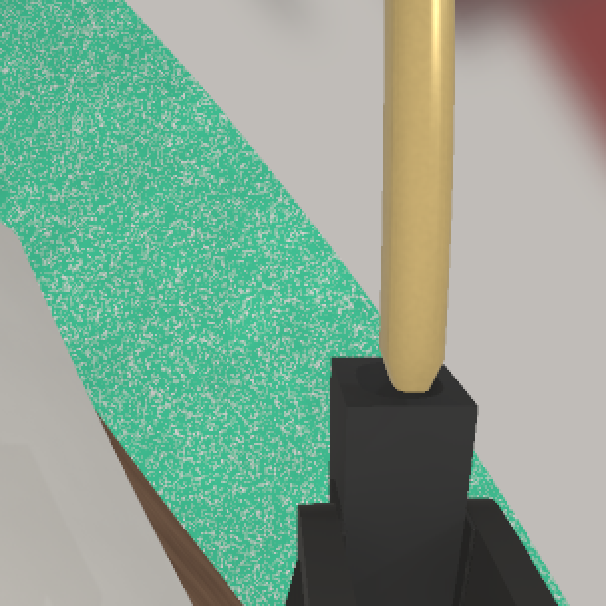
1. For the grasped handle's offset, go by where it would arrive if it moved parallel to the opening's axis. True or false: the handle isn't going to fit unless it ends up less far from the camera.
False

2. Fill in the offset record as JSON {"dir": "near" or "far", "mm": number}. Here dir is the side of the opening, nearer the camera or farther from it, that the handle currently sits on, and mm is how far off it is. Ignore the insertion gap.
{"dir": "near", "mm": 9.1}

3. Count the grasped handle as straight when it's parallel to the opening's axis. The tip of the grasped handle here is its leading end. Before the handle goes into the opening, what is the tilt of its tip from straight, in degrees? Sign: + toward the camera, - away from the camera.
+3.8°

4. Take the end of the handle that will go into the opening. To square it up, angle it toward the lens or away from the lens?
Away from the lens

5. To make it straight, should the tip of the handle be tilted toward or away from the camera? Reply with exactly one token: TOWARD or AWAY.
AWAY

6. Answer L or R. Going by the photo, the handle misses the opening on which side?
R

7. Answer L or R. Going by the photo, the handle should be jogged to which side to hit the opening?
L

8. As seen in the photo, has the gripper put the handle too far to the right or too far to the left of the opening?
It has put it too far to the right.
